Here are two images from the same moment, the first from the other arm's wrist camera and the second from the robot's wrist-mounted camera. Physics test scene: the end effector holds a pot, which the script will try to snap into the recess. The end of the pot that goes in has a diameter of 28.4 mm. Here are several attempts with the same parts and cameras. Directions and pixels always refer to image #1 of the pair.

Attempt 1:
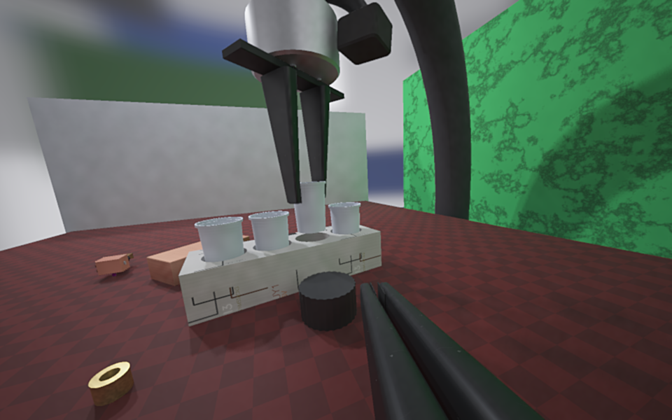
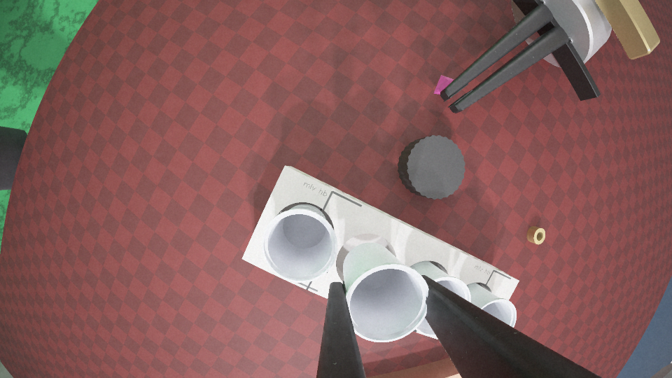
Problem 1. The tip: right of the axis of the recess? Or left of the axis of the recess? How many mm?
0.0 mm
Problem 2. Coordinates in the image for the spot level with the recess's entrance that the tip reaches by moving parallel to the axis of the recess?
(312,236)

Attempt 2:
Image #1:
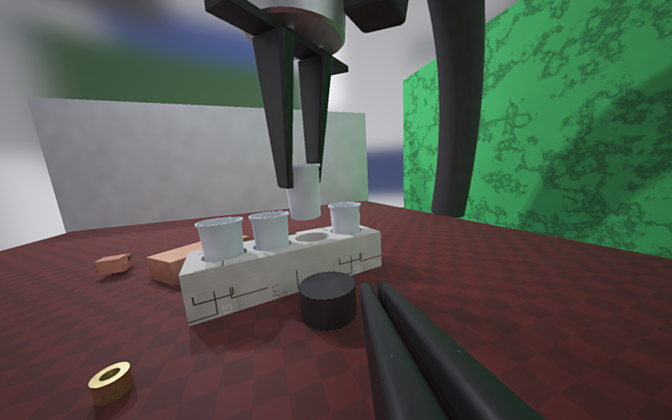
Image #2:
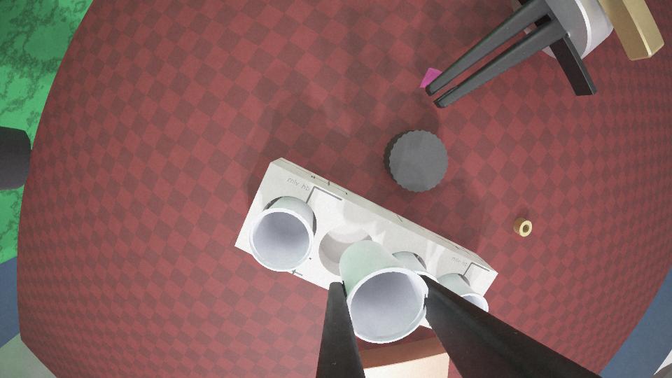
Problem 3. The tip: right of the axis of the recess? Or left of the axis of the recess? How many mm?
left, 4.5 mm
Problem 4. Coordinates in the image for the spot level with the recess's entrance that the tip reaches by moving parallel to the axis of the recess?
(308,239)

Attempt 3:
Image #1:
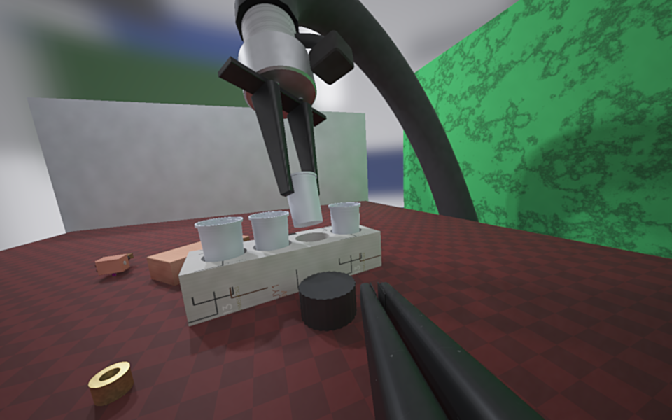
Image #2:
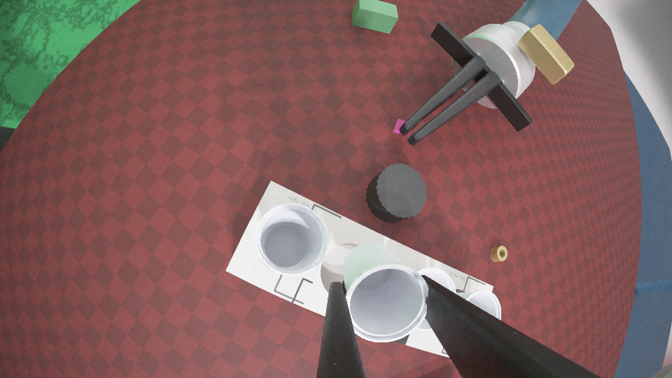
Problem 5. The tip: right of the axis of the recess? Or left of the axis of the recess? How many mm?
left, 2.7 mm
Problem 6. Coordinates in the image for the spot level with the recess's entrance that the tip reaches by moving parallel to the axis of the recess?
(309,238)
